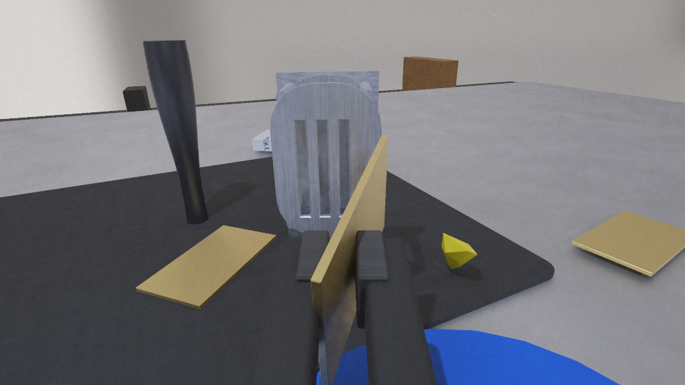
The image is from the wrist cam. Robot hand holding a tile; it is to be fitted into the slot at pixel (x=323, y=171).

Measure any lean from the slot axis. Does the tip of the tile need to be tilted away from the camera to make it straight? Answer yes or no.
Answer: yes
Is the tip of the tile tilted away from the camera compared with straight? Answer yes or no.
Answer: no
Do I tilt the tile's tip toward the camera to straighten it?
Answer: No.
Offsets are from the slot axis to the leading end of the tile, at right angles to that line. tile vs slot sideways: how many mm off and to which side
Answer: 23.6 mm, right
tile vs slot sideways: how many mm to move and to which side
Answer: 23.6 mm, left
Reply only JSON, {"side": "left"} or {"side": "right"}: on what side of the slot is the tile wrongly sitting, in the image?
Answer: {"side": "right"}
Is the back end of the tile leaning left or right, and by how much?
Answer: Left, 17°
